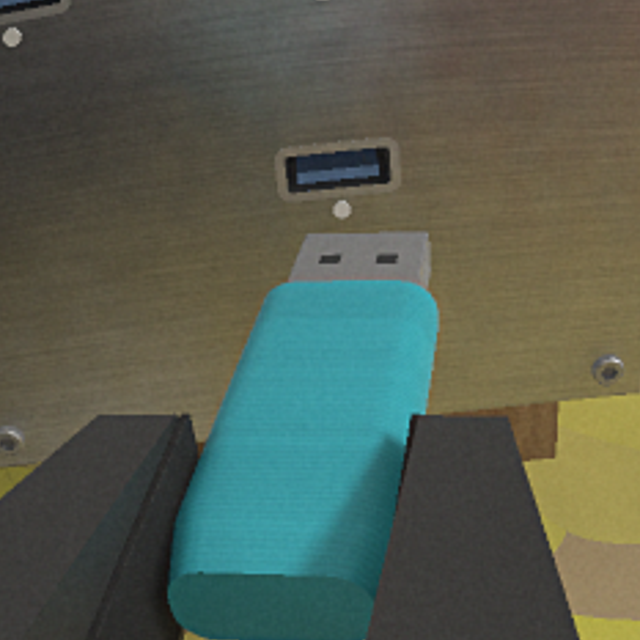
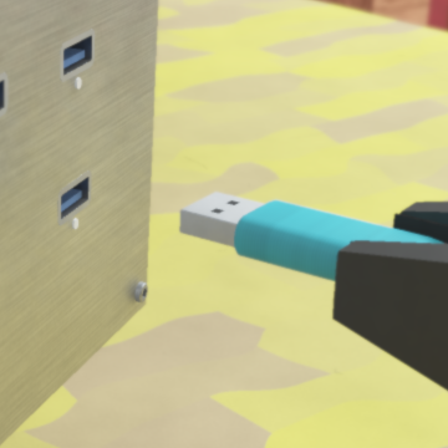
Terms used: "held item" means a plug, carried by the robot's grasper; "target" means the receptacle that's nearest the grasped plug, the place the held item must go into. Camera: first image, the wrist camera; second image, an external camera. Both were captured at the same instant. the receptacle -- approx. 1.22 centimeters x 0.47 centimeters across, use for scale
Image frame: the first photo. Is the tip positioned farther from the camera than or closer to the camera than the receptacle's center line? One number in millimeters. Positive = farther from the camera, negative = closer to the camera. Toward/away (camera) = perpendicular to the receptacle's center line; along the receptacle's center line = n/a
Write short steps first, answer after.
The first photo: tip at [368, 252], receptacle at [338, 169]
The second photo: tip at [197, 211], receptacle at [74, 197]
Let g be the gap along the axis, d the offset away from the first photo's camera, and s the offset to the right in the first photo
s ≈ 1.7 mm
In the first photo it looks 8.5 mm out along the axis: 0.39 g + 0.92 d - 0.02 s = 8.5
In the second photo it looks 22.0 mm out along the axis: 0.92 g + 0.17 d + 0.35 s = 22.0
Solving: g = 23.4 mm, d = -0.6 mm
Answer: -0.6
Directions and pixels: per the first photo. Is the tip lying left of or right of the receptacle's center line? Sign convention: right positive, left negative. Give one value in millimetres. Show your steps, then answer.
Tip at [368, 252], receptacle at [338, 169]
Gap along the axis ≈ 23.4 mm
Pushed straight in, it lands at [351, 162]
Its miss has a component of 14.7 px right
Scale that way ≈ 8.6 px/mm
Offset = 14.7 / 8.6 = 1.7 mm
Answer: 1.7
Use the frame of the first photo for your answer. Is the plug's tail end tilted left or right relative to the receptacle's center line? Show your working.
Tip at [368, 252]
30 mm back along its center line: [316, 439]
If it were straight, that would be at [402, 437]
The difference has a component of 86.0 px left
At about 13.5 px/mm, that's 86.0 / 13.5 = 6.4 mm
Its tail end leans asin(6.4 / 30) = 12° that way, so its tip points right
Answer: left
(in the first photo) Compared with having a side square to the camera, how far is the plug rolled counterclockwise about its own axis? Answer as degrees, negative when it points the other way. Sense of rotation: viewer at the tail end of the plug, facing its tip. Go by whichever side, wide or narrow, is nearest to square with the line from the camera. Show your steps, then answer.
Across its tip, its midline runs from [308, 253] to [429, 251]
Square to the camera, that would run from [309, 236] to [427, 269]
So it's rolled about 19° counterclockwise
Answer: 19
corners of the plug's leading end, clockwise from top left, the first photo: [305, 233], [428, 231], [431, 272], [310, 273]
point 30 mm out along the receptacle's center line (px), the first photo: [357, 293]
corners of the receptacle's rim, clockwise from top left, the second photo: [60, 195], [88, 175], [88, 199], [60, 220]
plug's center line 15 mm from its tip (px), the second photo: [270, 230]
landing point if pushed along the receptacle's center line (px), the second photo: [78, 191]
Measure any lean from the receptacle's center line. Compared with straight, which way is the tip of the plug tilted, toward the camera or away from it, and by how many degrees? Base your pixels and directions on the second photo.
Away from the camera, 12°
